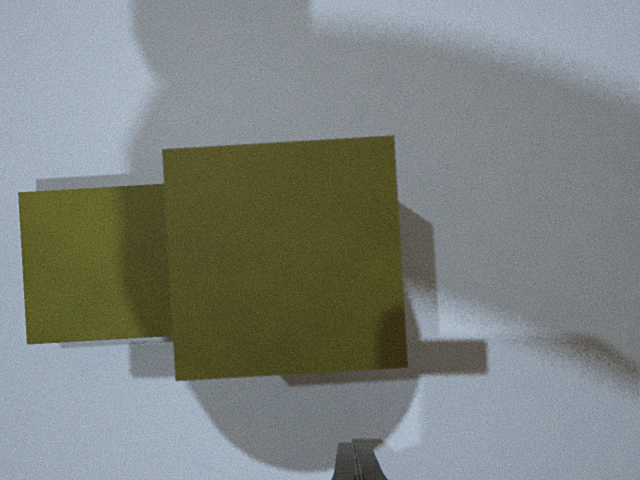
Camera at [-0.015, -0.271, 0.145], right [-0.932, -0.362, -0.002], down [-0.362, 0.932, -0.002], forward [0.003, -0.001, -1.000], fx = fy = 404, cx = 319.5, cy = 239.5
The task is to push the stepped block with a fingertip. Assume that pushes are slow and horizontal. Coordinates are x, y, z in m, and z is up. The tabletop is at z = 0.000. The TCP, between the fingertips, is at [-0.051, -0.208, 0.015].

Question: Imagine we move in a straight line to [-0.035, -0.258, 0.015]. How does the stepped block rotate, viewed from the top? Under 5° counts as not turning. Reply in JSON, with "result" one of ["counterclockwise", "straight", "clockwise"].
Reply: {"result": "counterclockwise"}
